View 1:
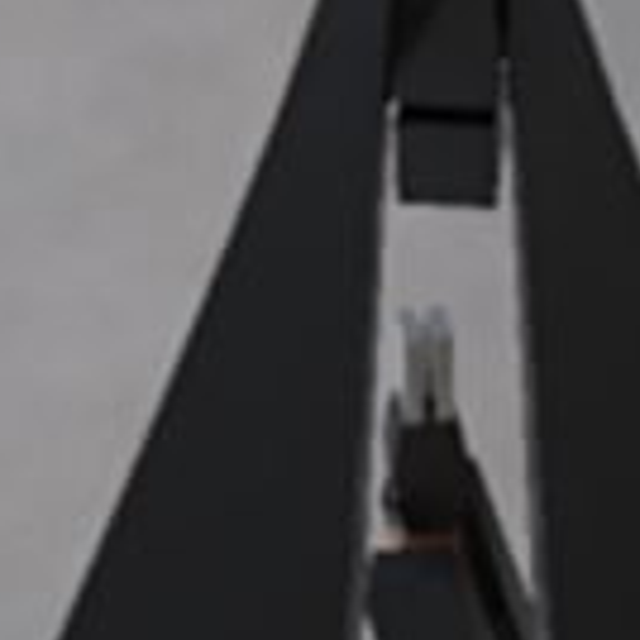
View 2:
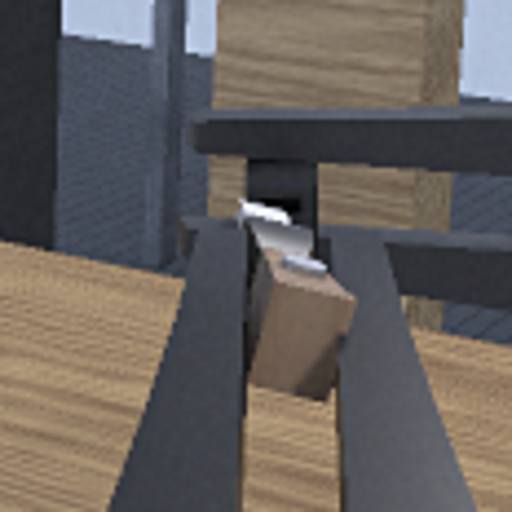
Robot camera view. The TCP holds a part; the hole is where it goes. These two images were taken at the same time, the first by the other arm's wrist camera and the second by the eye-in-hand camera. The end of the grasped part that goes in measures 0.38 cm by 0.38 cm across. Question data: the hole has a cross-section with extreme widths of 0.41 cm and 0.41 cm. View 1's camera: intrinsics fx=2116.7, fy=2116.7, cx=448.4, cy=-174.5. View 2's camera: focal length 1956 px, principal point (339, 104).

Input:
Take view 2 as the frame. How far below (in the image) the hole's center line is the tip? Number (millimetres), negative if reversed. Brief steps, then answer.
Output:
Tip at (256, 227), hole at (281, 219)
Gap along the axis ≈ 16.0 mm
Pushed straight in, it lands at (259, 192)
Its miss has a component of 27.2 px up in the image
Scale that way ≈ 10.65 px/mm
Offset = 27.2 / 10.65 = 2.6 mm
Answer: -2.6
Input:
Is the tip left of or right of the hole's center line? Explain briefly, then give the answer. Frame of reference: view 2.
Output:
Tip at (256, 227), hole at (281, 219)
Gap along the axis ≈ 16.0 mm
Pushed straight in, it lands at (259, 192)
Its miss has a component of 21.8 px left
Scale that way ≈ 10.85 px/mm
Offset = 21.8 / 10.85 = 2.0 mm
Answer: Left
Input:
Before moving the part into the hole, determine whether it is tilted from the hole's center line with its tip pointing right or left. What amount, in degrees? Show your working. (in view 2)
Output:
Tip at (256, 227)
30 mm back along its center line: (291, 315)
If it were straight, that would be at (250, 316)
The difference has a component of 40.6 px right
At about 14.51 px/mm, that's 40.6 / 14.51 = 2.8 mm
Its tail end leans asin(2.8 / 30) = 5° that way, so its tip points left
Answer: 5° left
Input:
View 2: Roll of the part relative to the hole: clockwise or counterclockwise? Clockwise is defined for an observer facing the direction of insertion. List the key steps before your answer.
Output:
Across its tip, its midline runs from (234, 222) to (278, 233)
Matched to the hole, that would run from (234, 228) to (279, 226)
So it's rolled about 16° clockwise
Answer: Clockwise
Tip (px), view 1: (424, 323)
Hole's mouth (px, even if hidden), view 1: (451, 177)
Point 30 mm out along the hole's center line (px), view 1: (459, 478)
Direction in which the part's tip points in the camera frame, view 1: [-0.01, -0.90, -0.44]
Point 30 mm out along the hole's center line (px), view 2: (280, 297)
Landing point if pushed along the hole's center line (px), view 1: (418, 156)
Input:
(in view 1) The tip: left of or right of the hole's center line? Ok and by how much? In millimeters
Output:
2.3 mm left
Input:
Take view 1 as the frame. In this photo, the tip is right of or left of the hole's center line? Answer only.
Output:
Left
